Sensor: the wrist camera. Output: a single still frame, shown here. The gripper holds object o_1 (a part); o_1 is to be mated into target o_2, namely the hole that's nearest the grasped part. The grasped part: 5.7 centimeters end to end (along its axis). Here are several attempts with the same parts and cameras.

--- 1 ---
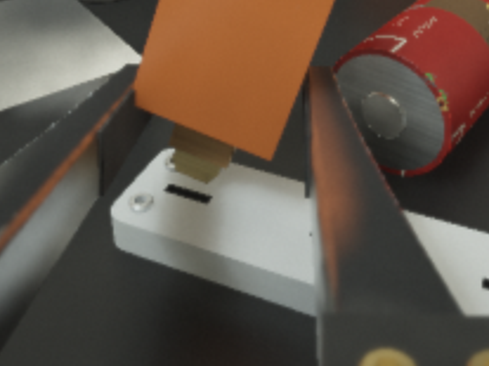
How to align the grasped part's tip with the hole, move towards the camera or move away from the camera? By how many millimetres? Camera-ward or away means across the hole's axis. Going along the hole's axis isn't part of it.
towards, 2.1 mm

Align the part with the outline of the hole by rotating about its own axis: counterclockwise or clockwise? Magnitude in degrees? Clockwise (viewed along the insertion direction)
clockwise, 10.5°

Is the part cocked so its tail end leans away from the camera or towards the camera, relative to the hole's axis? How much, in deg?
away, 1.4°

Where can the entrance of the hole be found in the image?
[188, 193]

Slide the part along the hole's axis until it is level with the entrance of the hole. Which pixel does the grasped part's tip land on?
[193, 186]

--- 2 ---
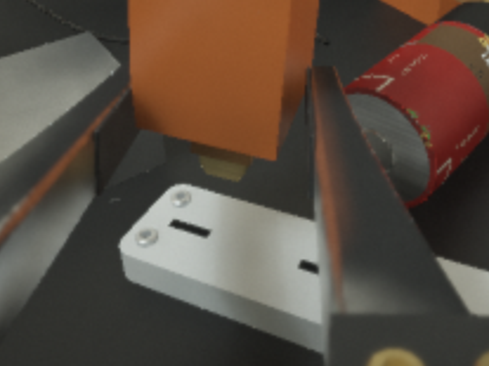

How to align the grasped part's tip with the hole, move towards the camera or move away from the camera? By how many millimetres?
away, 4.0 mm

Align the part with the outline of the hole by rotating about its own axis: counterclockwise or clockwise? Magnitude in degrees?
clockwise, 11.0°

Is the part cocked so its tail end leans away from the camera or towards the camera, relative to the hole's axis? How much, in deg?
towards, 4.9°

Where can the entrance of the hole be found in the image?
[189, 228]

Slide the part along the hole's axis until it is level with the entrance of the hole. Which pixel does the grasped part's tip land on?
[230, 232]

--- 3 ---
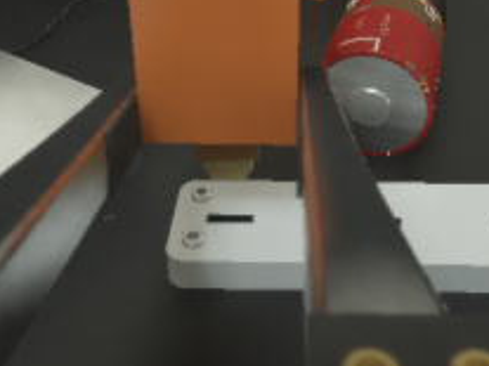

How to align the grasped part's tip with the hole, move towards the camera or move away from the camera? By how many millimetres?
0.0 mm

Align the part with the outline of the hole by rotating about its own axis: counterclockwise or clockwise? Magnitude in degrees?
0.0°

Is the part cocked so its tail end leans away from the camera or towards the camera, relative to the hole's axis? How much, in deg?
0.0°

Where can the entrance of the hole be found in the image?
[230, 218]

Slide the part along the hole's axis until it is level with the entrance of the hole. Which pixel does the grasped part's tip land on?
[230, 218]

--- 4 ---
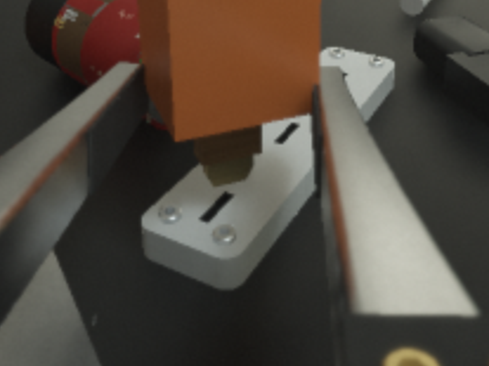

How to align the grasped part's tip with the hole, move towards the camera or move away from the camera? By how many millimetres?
away, 2.0 mm

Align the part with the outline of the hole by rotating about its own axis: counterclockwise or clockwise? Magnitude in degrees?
counterclockwise, 38.7°

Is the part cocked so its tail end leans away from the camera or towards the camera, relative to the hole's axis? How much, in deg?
away, 4.5°

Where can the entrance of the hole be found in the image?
[216, 206]

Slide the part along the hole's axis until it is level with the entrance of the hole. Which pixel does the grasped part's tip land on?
[229, 212]

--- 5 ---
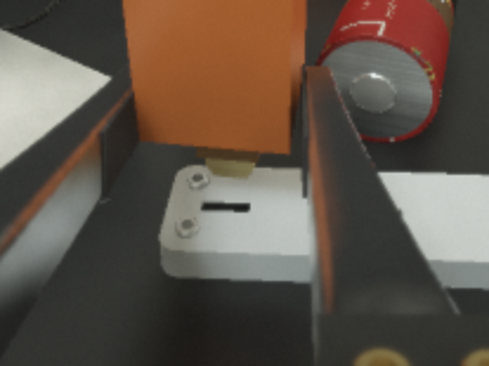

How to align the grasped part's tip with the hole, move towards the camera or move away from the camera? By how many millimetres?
towards, 3.1 mm

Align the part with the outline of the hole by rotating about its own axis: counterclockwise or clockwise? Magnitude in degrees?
counterclockwise, 4.6°

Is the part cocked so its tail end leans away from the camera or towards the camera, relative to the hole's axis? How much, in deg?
0.0°

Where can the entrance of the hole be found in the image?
[225, 207]

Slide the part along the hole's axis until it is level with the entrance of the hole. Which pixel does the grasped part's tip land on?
[231, 196]
